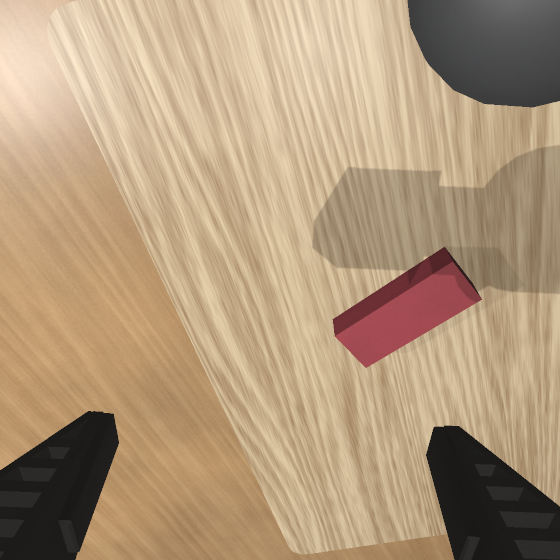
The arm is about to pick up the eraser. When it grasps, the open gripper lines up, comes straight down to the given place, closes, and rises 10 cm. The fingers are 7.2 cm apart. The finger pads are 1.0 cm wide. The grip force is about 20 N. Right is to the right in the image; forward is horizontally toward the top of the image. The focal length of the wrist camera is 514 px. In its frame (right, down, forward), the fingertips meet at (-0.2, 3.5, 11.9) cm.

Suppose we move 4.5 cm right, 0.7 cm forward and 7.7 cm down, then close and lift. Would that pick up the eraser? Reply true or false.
false

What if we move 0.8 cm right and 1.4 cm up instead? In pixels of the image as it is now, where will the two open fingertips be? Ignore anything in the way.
(135, 481) and (483, 495)

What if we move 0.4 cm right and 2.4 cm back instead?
(149, 493) and (431, 504)
